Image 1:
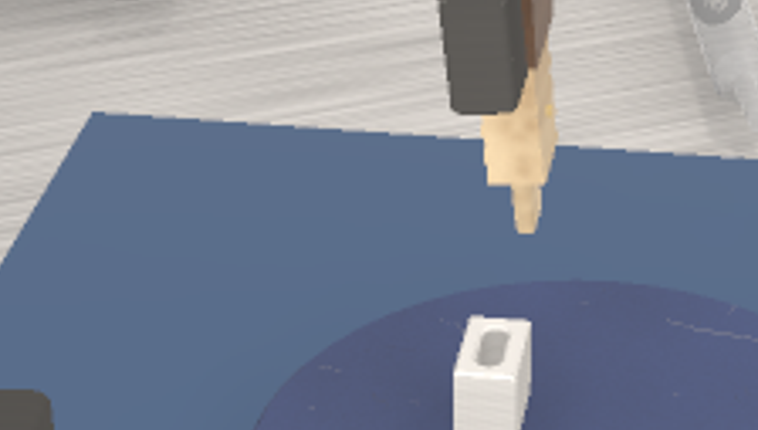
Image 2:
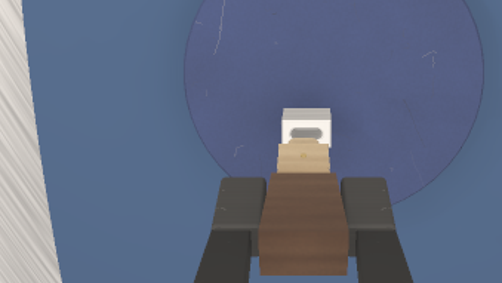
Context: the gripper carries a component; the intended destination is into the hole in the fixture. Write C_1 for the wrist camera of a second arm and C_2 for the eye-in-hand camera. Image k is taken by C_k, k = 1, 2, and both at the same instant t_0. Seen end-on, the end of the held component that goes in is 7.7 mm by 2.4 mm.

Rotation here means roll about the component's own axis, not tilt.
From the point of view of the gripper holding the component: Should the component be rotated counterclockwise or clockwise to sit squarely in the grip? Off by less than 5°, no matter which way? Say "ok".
ok
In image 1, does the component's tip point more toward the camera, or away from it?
Away
